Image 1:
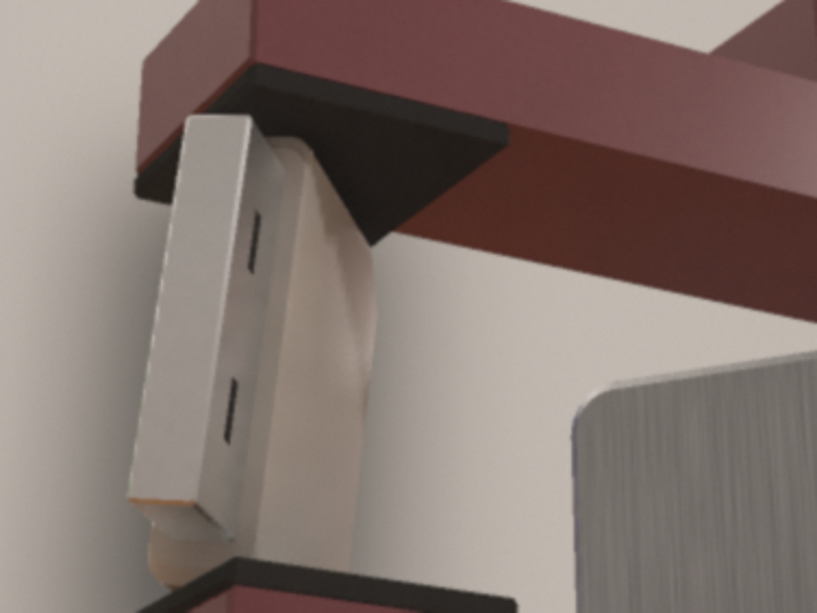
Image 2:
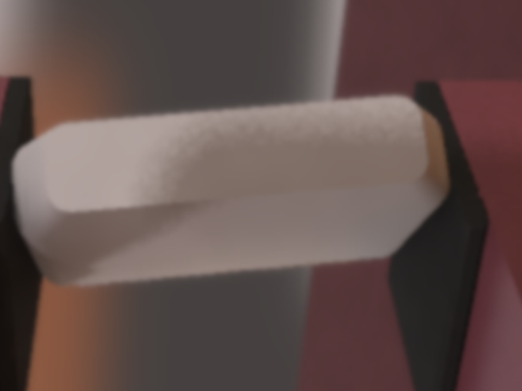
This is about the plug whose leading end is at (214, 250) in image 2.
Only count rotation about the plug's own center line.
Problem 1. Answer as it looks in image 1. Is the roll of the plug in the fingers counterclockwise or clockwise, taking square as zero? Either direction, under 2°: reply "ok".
Clockwise
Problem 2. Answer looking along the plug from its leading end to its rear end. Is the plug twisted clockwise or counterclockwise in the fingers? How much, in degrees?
Clockwise, 6°
